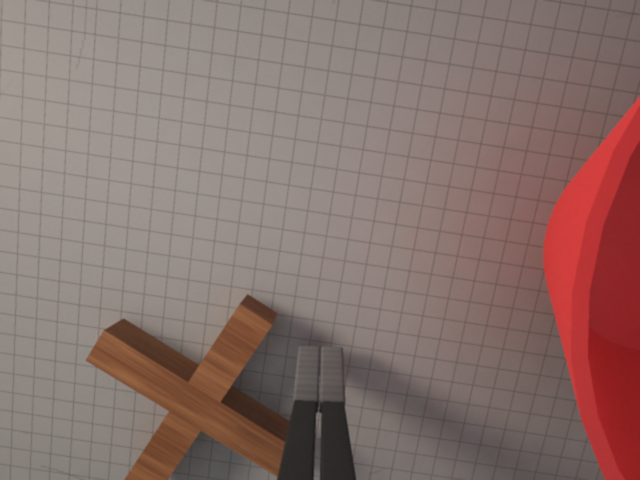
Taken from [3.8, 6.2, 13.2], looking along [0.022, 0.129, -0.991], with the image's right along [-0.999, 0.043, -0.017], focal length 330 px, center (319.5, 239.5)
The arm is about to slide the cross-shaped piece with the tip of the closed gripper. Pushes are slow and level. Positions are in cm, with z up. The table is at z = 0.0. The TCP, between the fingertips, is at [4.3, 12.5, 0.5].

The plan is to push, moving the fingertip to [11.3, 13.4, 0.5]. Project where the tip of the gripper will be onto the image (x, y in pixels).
[152, 378]

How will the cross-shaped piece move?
It slides, and turns counterclockwise by about 40° (seen from above).
